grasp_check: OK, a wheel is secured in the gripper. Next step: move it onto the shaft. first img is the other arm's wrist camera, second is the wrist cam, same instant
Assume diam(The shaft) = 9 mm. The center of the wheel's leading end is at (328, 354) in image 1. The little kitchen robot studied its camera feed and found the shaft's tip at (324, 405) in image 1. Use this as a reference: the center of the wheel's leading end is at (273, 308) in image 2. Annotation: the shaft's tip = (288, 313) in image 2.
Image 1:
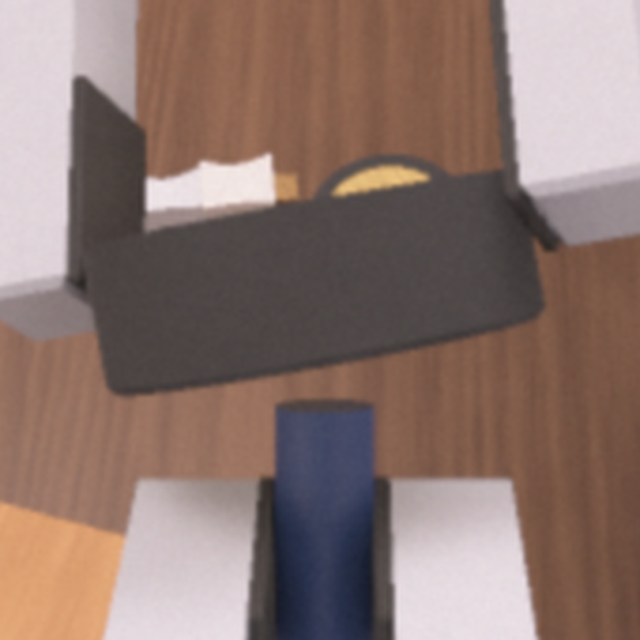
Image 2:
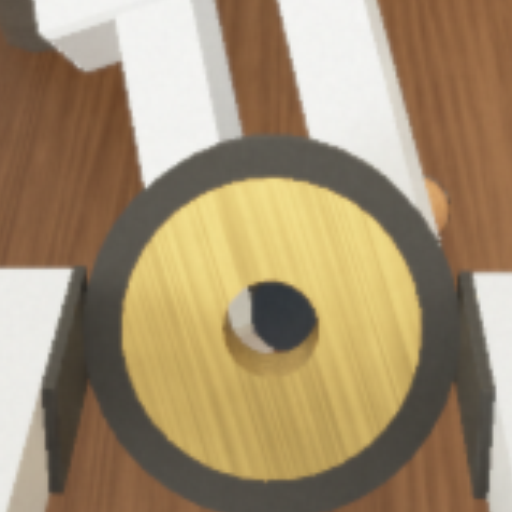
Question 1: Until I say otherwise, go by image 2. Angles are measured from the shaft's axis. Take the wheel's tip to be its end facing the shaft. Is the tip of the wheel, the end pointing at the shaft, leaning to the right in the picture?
No
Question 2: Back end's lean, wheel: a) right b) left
a
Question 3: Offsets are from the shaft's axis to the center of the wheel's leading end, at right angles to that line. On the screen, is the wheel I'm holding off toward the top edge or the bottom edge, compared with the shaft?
top
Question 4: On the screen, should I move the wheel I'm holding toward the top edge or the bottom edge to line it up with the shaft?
bottom
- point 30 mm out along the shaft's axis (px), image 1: (324, 71)
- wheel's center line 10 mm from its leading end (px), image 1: (308, 244)
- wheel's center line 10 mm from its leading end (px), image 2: (271, 324)
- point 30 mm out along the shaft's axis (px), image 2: (227, 363)
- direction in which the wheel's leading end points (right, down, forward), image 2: [0.02, 0.02, 1.00]
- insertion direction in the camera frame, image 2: [0.21, 0.02, 0.98]
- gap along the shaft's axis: 5 mm
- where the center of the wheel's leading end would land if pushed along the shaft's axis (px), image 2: (281, 302)
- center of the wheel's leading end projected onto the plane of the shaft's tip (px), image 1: (328, 407)
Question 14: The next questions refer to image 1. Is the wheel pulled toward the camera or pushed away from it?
pulled
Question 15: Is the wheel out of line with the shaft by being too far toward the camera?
Yes
